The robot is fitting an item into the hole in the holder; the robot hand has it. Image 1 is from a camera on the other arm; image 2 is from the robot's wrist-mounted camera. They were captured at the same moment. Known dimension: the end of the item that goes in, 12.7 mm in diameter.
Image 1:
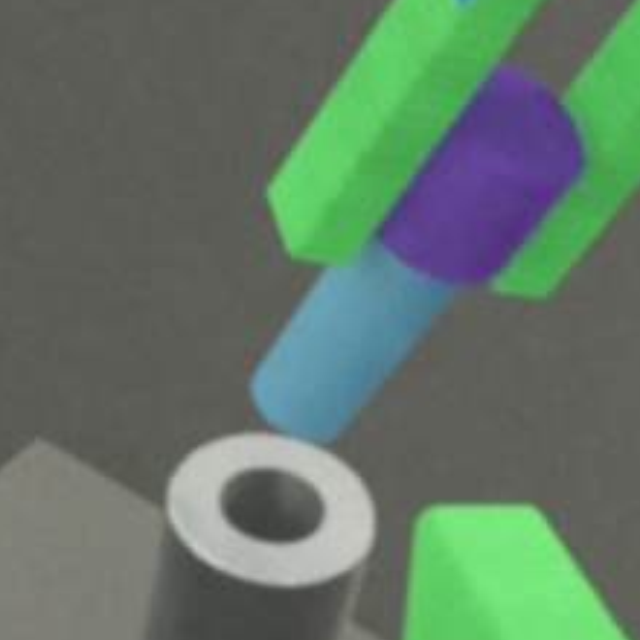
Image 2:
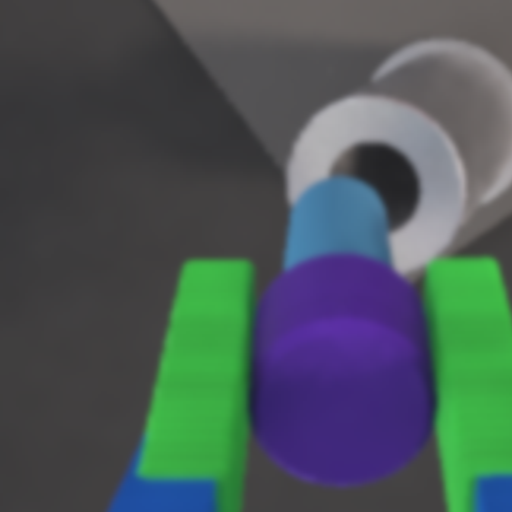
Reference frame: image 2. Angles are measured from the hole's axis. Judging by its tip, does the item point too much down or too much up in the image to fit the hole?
up
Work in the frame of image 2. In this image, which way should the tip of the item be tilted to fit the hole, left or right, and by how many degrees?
Right, 17 degrees
